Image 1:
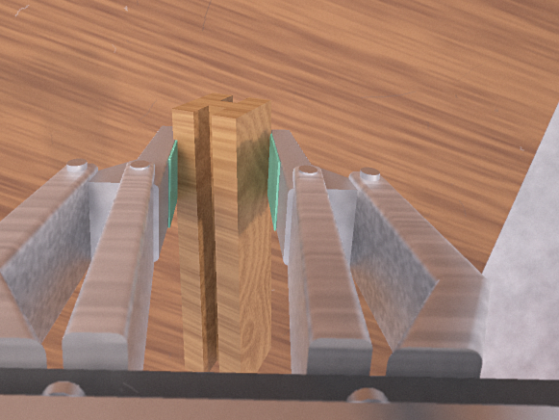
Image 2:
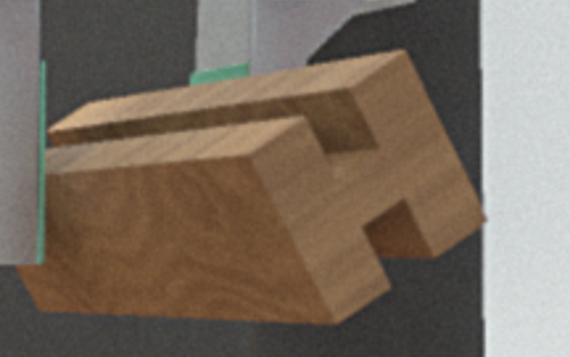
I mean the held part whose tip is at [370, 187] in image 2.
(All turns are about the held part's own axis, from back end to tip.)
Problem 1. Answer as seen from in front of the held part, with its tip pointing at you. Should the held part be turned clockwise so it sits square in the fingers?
yes
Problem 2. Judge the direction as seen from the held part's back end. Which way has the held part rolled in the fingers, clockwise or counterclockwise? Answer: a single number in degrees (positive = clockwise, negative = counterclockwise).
31
